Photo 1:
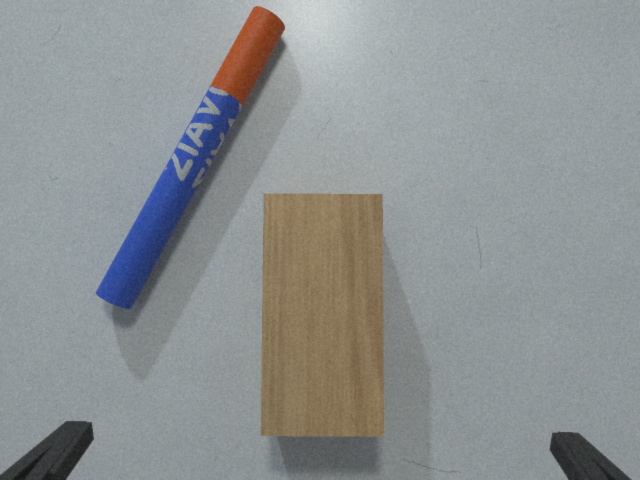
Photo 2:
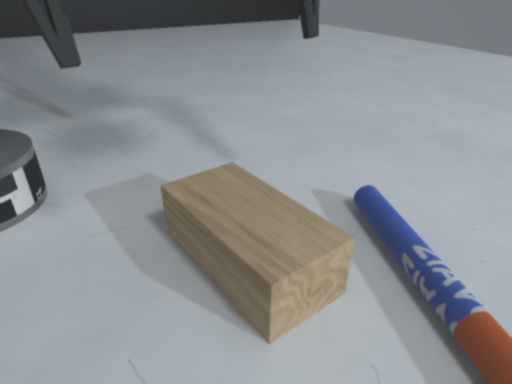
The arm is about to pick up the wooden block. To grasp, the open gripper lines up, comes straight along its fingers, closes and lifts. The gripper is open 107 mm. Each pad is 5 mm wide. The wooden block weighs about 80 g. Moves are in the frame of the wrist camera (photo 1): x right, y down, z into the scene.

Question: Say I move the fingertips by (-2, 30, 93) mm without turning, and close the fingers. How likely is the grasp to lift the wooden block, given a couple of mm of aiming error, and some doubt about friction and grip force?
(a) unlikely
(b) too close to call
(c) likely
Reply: b

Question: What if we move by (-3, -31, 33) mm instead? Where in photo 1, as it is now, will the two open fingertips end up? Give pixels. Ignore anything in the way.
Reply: (135, 284) and (489, 291)
